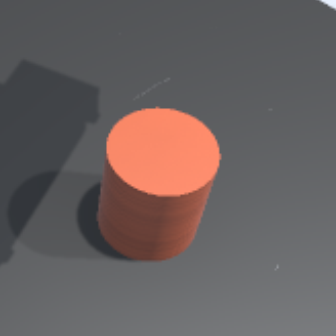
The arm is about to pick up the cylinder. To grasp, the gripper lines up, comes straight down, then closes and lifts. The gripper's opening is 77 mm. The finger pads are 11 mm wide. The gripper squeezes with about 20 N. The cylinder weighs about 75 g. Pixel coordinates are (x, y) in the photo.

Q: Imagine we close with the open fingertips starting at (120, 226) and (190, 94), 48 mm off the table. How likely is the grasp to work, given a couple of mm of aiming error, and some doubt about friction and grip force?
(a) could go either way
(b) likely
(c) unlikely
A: a
